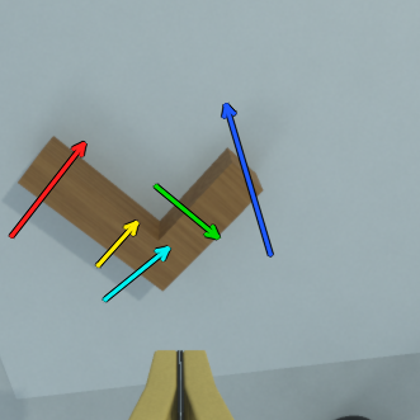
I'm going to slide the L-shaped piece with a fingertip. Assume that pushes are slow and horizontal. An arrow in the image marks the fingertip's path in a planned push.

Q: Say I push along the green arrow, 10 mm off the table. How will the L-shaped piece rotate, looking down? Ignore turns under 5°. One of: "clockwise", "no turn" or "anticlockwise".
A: clockwise
